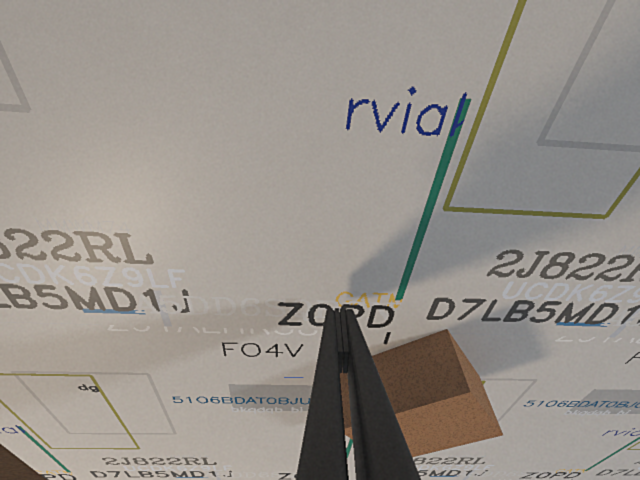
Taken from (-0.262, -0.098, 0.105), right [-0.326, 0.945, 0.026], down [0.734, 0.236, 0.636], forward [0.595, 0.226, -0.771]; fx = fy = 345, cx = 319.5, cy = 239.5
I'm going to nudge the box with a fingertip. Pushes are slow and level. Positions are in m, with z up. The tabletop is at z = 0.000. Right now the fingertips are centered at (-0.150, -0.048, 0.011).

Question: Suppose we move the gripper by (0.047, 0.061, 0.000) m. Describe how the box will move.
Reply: It slides along with almost no turn.

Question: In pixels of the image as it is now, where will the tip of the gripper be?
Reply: (410, 389)

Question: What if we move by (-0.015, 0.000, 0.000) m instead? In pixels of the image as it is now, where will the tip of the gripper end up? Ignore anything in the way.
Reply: (352, 296)

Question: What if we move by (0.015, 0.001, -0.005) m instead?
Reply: (328, 330)

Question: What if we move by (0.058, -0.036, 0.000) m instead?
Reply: (231, 373)
